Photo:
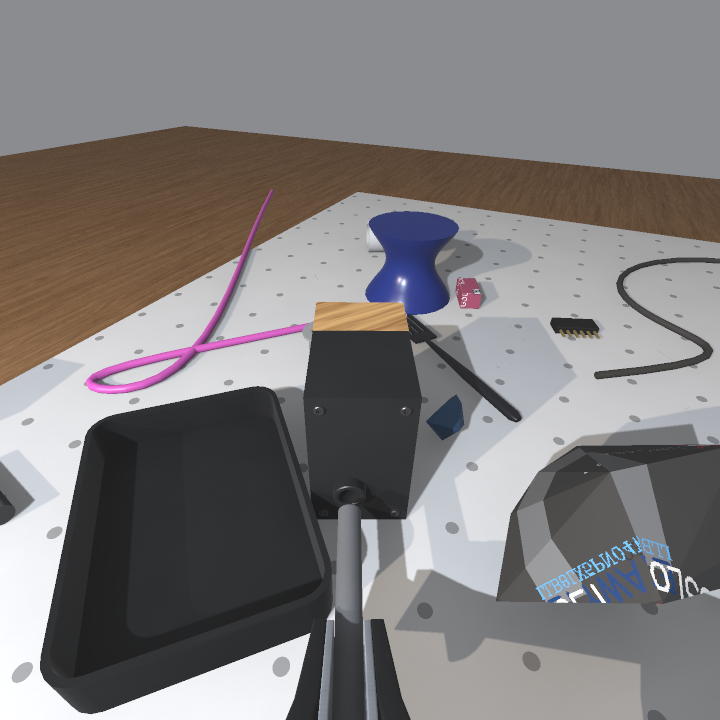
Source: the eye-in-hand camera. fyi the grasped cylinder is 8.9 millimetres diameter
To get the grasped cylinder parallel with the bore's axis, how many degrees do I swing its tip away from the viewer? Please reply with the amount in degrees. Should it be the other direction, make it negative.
0.0
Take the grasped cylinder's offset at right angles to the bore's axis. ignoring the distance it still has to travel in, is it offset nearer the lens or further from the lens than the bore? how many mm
nearer the lens, 4.9 mm
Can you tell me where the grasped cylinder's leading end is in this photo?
(349, 508)
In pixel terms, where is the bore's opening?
(349, 497)
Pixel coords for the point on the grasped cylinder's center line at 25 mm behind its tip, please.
(349, 569)
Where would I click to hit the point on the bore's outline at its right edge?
(360, 497)
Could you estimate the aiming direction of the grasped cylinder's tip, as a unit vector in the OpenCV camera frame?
[-0.01, -0.58, 0.82]
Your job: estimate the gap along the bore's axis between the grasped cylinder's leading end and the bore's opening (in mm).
8.7
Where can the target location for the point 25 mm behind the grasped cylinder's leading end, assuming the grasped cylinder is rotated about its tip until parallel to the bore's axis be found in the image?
(349, 569)
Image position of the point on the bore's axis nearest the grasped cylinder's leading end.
(349, 515)
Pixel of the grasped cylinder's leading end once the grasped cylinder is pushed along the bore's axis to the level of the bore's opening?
(349, 490)
